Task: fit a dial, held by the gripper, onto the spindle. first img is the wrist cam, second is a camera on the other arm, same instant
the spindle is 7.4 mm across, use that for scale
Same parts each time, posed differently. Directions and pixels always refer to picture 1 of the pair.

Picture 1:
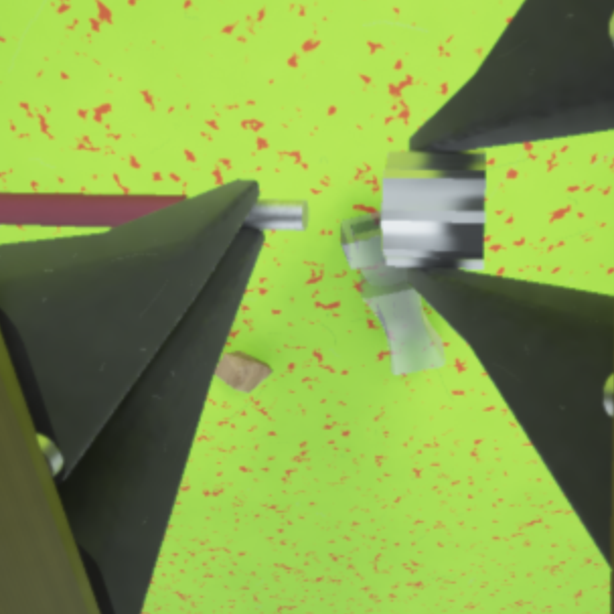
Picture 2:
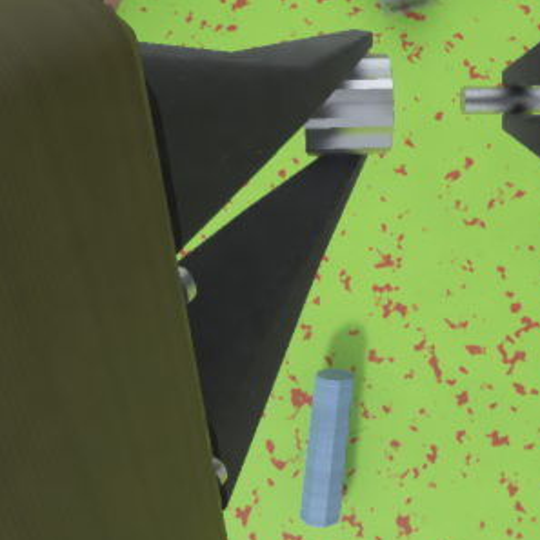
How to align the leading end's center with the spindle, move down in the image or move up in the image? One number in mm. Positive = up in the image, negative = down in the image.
-2.0
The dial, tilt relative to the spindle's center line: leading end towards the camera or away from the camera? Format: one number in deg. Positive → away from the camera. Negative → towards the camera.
1

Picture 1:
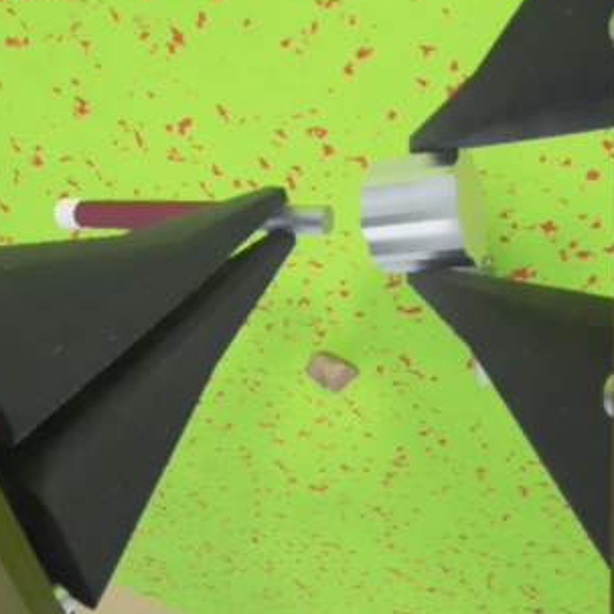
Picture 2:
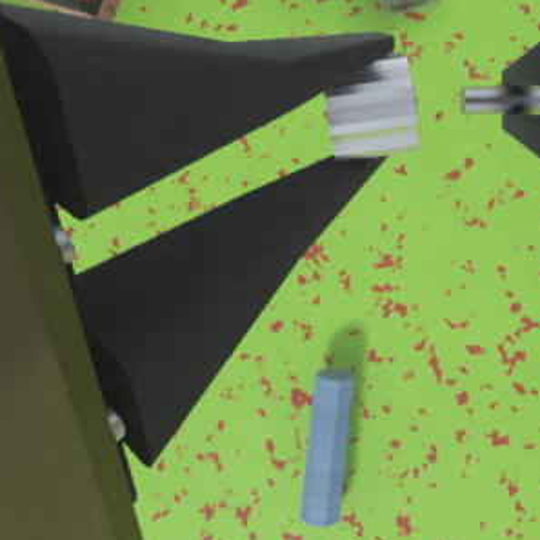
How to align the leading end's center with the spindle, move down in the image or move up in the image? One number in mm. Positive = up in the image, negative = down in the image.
-1.0
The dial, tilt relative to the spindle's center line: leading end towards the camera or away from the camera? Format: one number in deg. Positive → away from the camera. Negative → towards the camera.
1

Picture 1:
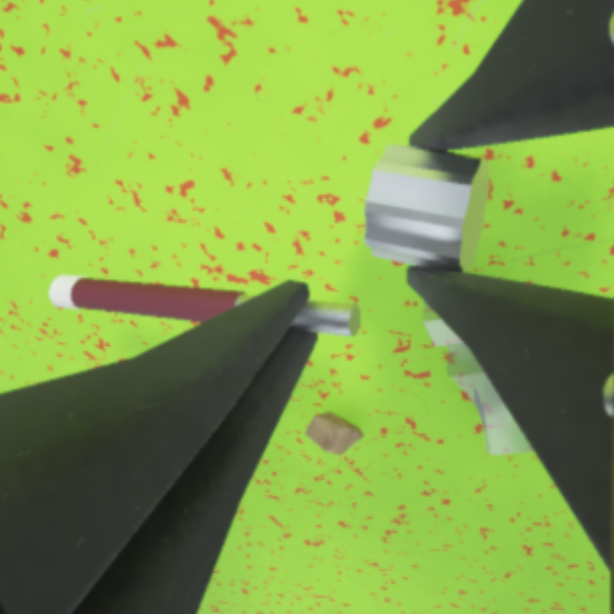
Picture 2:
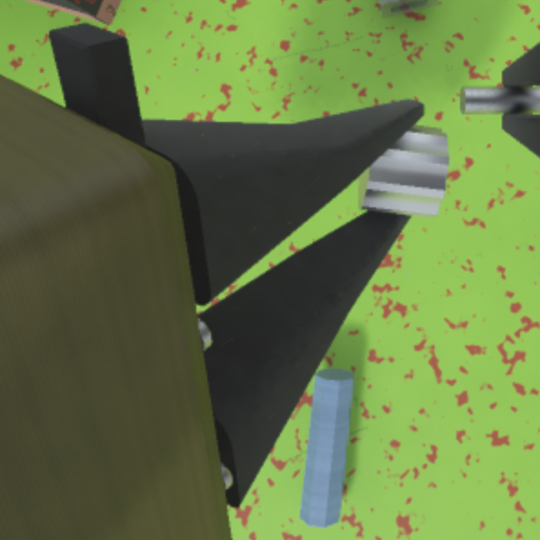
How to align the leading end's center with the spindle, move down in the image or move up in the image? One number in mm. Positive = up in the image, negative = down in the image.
-28.1
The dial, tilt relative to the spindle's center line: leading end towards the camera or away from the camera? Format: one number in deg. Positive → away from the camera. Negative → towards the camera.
-3
